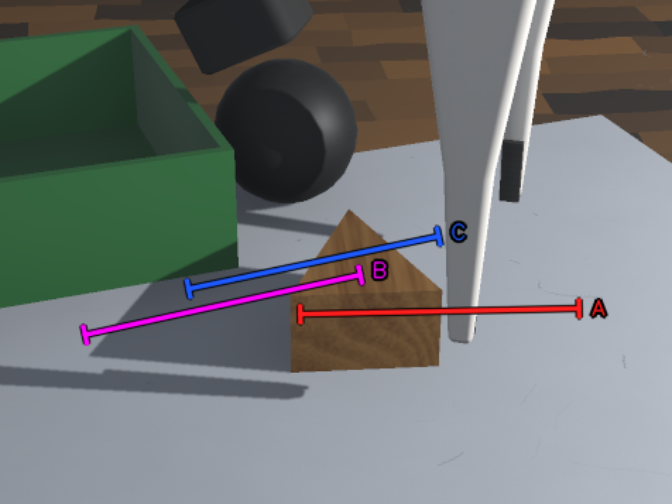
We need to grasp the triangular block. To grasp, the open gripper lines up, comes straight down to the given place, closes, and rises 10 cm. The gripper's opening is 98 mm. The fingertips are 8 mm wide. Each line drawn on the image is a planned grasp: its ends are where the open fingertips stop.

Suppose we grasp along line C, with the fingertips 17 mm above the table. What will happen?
It's held firmly, and lifts cleanly.
